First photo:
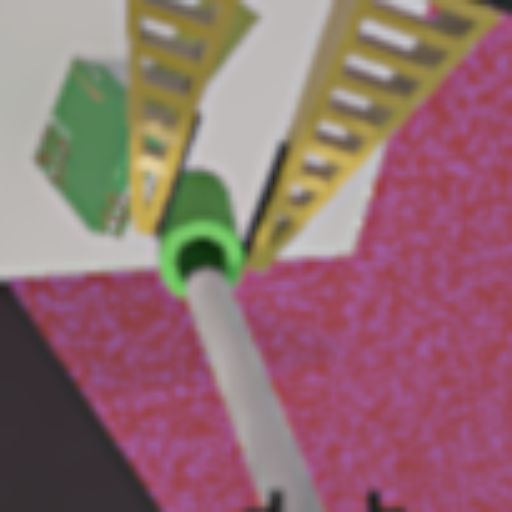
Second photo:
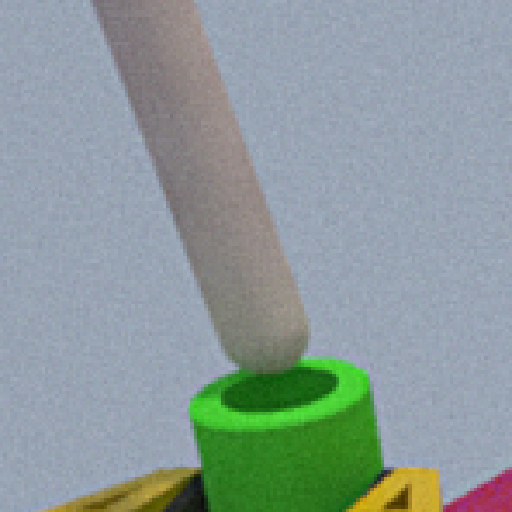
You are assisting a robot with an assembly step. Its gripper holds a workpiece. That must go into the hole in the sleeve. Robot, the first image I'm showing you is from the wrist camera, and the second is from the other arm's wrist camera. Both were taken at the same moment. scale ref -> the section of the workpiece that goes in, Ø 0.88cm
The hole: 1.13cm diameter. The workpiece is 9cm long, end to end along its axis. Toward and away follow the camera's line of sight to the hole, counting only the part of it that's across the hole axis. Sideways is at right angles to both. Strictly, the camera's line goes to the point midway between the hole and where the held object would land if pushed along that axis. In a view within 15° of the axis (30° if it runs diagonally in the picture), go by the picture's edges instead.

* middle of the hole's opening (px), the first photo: (201, 262)
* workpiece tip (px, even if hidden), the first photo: (203, 279)
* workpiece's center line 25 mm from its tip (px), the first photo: (232, 353)
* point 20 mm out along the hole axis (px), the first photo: (205, 297)
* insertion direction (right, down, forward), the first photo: [-0.15, -0.37, 0.92]
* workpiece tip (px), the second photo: (279, 371)
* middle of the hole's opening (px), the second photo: (280, 389)
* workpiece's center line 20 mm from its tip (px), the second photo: (211, 186)
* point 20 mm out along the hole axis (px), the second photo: (245, 202)
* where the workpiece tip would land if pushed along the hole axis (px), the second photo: (280, 376)
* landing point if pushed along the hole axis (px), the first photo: (203, 278)

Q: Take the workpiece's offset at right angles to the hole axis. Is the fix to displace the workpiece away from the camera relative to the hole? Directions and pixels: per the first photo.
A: No

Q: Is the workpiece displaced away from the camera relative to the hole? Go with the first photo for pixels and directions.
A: Yes

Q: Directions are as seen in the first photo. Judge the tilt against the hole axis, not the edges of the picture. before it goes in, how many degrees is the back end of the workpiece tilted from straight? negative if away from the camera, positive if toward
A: -16°
